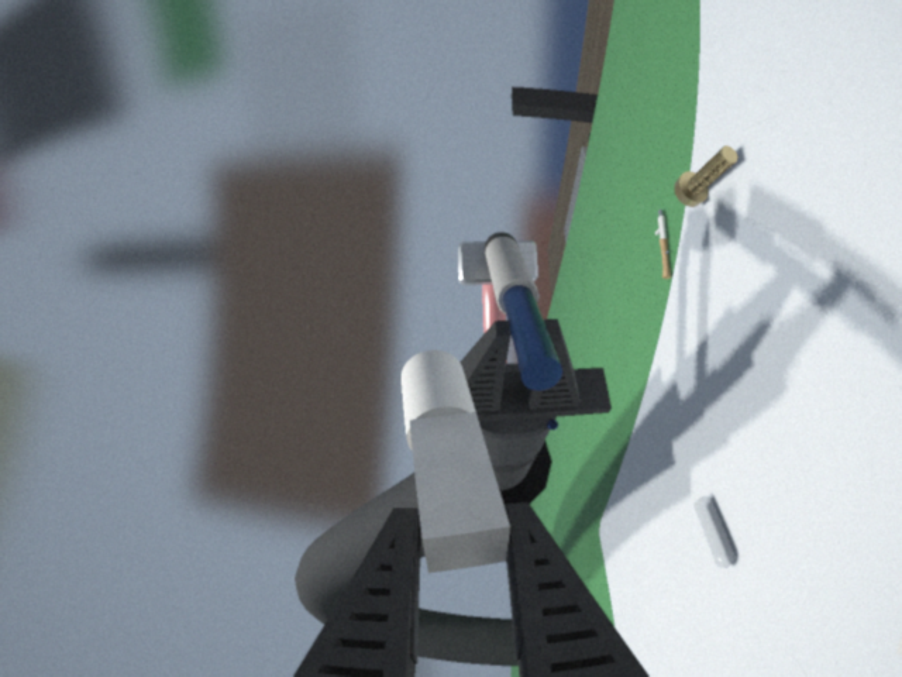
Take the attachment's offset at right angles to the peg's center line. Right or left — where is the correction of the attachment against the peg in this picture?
Right
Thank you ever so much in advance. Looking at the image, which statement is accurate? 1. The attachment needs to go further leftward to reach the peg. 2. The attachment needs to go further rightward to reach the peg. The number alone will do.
2
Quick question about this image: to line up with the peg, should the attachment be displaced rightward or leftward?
It should be displaced rightward.
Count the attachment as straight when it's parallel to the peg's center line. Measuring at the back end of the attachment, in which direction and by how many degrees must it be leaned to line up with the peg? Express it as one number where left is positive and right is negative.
+8°
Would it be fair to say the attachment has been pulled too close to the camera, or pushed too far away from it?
pulled
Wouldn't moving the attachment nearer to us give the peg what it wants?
No
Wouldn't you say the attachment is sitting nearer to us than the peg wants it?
Yes
